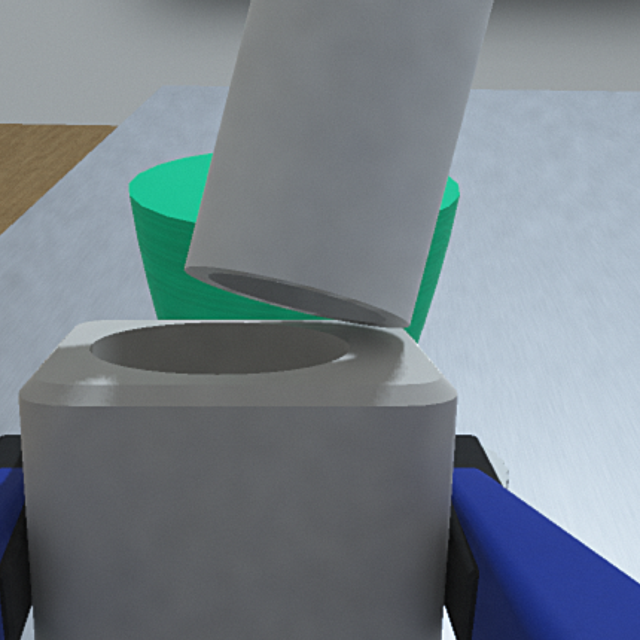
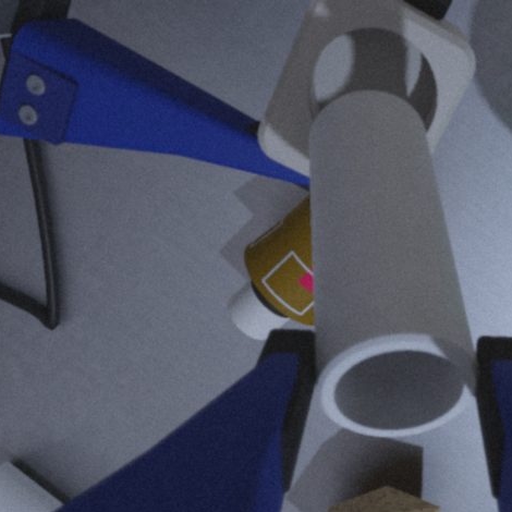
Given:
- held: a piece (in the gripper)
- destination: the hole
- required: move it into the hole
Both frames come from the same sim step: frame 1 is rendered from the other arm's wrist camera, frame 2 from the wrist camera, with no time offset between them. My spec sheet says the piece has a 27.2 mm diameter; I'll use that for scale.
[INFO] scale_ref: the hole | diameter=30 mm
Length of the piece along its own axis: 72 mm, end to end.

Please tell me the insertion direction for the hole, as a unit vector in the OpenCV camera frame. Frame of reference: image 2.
[0.00, -0.47, 0.88]
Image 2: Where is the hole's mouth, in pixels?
(372, 97)
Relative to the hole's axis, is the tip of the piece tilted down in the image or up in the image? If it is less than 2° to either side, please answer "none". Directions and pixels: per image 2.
up
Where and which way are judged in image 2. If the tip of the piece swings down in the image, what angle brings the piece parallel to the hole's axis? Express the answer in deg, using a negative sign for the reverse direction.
19
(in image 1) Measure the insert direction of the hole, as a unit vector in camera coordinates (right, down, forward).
[0.00, 0.96, 0.30]
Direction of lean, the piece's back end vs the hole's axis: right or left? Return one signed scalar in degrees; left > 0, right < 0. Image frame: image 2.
-6
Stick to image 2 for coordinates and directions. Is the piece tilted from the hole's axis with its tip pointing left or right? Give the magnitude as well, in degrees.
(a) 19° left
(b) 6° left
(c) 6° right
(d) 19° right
b
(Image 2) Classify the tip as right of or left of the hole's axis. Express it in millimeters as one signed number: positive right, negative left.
-1
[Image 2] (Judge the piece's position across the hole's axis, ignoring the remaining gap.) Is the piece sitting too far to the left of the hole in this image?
Yes
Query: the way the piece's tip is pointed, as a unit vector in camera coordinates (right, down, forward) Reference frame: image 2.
[-0.11, -0.73, 0.67]
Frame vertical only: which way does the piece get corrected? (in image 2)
Toward the top
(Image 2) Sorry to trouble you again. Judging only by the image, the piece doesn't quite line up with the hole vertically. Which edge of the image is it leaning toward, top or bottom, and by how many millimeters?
Bottom, 9 mm
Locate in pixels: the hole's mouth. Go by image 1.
(220, 345)
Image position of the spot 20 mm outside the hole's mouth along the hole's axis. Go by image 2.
(368, 116)
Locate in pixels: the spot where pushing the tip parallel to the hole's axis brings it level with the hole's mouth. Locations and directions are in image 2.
(369, 138)
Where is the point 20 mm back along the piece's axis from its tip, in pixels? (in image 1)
(338, 132)
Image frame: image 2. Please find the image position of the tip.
(368, 144)
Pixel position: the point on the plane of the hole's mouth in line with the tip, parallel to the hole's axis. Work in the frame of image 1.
(295, 339)
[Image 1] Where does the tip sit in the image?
(296, 298)
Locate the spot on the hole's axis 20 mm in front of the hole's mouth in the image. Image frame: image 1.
(219, 166)
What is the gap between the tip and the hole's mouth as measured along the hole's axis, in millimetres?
5
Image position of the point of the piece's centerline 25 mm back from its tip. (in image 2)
(376, 212)
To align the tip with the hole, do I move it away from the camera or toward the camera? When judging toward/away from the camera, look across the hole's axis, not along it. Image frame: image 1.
toward
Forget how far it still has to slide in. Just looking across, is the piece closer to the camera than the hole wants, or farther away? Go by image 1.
farther away
